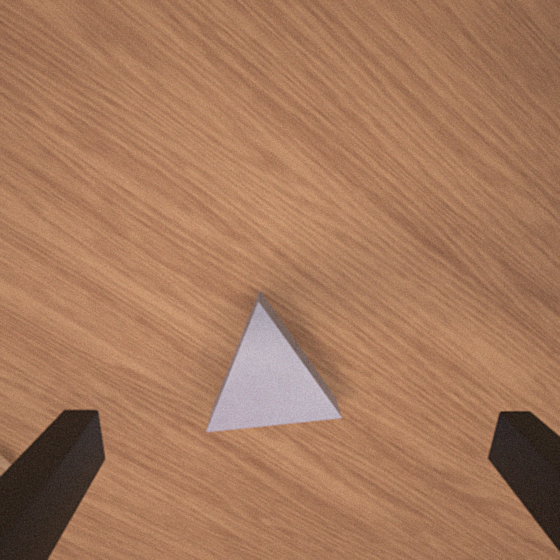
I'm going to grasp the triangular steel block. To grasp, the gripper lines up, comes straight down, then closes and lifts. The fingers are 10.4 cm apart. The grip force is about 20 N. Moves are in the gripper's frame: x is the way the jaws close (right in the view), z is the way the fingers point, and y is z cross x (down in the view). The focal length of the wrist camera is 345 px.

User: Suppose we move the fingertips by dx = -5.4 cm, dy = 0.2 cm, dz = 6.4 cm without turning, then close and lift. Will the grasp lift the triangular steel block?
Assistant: No

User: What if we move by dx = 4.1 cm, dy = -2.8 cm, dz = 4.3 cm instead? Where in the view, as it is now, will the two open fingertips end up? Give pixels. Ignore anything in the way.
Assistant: (263, 285) and (544, 289)

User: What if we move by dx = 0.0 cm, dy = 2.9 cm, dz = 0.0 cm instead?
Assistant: (114, 518) and (472, 515)
